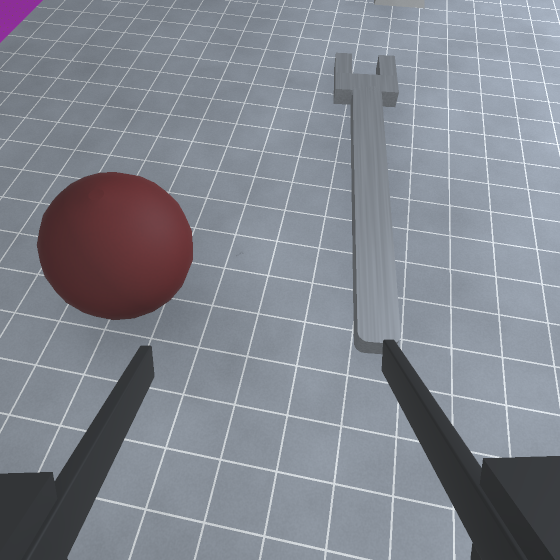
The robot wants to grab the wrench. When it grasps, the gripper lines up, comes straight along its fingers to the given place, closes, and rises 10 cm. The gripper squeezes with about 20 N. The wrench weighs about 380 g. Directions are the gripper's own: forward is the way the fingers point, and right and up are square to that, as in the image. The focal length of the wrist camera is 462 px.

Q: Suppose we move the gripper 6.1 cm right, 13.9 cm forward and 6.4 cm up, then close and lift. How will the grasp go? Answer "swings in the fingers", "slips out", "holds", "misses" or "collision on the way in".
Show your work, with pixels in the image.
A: Open fingertips: (309, 146) and (433, 145)
Their height above the table: 1.0 cm
Way in: clear.
The fingers overlap it by 0.7 cm from their tips.
Width at the pads: 1.8 cm
Once gripped, the pads press on it about 10° from head-on.
Weight: about 380 g
Center of mass: (368, 158)
The pads can hold that.
Answer: holds

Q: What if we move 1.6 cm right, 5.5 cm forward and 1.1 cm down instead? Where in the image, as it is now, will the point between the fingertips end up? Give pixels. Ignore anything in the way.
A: (303, 323)

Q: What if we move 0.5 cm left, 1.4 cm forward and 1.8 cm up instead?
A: (251, 288)
